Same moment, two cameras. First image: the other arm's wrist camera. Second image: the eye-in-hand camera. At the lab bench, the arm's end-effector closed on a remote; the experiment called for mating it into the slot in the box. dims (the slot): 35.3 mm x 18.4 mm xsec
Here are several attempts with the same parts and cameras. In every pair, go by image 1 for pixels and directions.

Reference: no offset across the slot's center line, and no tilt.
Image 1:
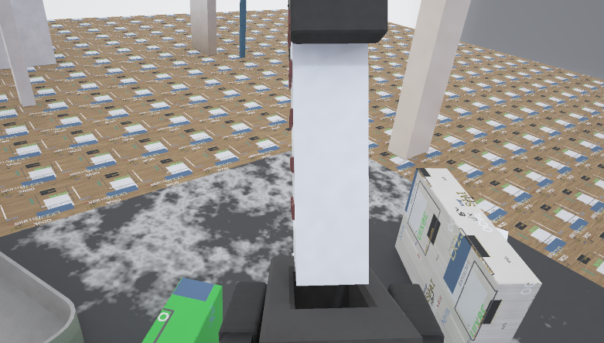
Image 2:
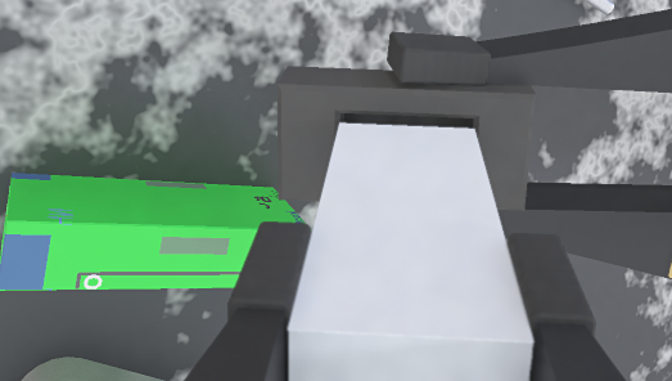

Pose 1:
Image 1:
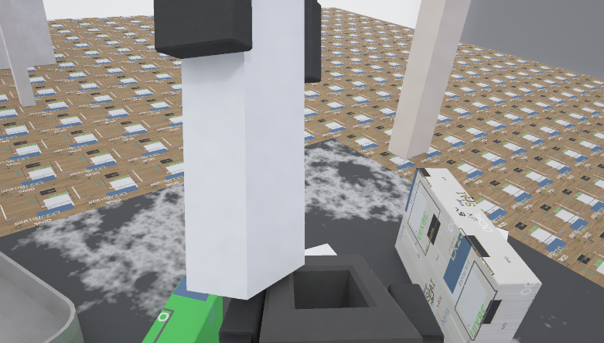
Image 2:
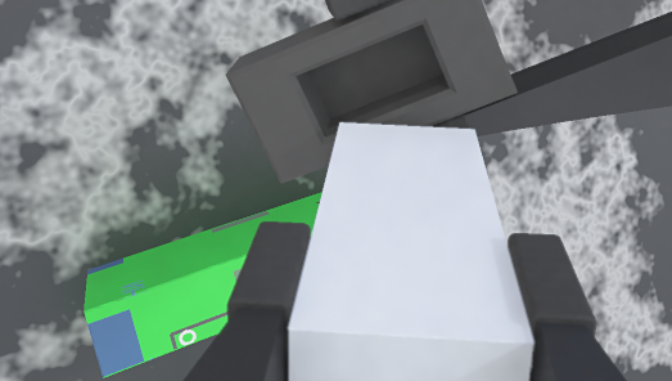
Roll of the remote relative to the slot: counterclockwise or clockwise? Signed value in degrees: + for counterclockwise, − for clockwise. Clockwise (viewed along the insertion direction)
-26
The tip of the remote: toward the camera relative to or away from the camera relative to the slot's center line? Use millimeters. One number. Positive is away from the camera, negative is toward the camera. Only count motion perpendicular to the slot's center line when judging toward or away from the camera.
-0.5
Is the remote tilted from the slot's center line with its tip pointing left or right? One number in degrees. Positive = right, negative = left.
-1
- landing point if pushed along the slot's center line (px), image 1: (252, 285)
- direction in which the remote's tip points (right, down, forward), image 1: [0.00, 1.00, 0.07]
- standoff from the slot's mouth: 2.7 mm

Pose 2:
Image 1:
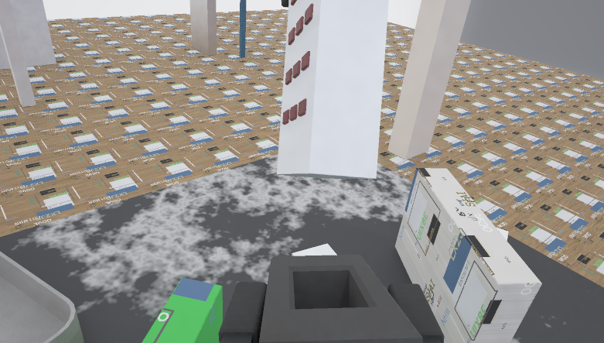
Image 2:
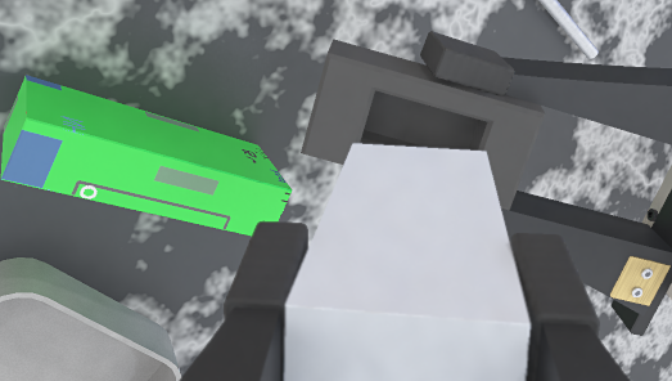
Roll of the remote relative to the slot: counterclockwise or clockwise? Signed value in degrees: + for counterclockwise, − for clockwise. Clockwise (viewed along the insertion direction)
14
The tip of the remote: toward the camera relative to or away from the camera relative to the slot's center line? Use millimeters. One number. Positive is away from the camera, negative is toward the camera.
2.0
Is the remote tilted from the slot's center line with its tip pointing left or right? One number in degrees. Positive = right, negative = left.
-5
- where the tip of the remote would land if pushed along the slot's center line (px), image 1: (321, 281)
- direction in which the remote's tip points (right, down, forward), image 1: [-0.07, 1.00, 0.00]
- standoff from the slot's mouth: 30.2 mm

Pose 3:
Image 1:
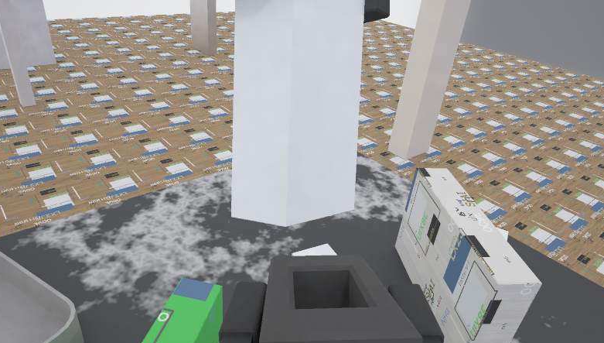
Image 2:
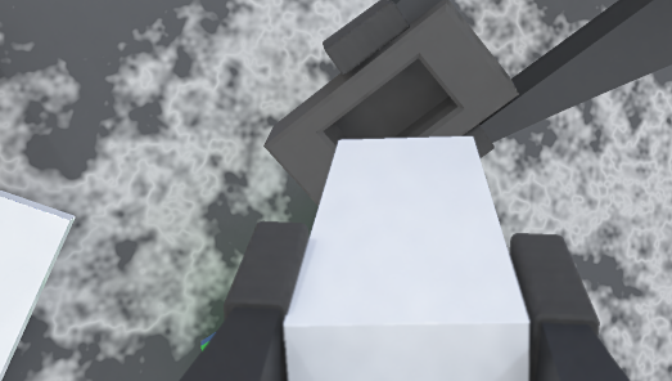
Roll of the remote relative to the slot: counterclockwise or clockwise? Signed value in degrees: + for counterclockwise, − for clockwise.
-37
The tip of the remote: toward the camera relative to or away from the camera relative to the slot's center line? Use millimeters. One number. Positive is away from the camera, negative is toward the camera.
-0.3
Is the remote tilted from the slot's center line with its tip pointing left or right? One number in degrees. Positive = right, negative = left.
-3
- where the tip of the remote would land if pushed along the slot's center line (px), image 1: (298, 284)
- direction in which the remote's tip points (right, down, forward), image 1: [-0.04, 0.99, 0.11]
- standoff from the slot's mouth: 20.2 mm

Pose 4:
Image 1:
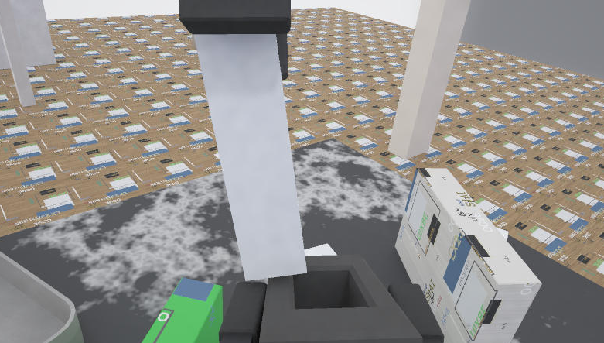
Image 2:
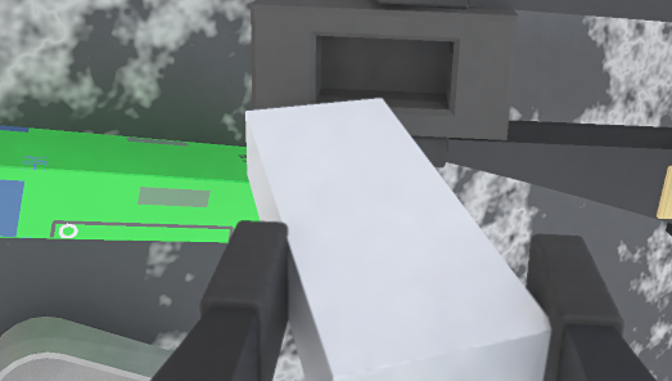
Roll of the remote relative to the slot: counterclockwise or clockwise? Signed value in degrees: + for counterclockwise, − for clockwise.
0
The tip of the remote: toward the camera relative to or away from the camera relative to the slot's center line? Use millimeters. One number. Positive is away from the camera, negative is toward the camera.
16.0
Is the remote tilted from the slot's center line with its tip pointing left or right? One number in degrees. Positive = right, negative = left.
6
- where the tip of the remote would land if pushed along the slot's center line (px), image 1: (276, 268)
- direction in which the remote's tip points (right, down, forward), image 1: [0.12, 0.90, 0.42]
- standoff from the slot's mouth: 8.0 mm
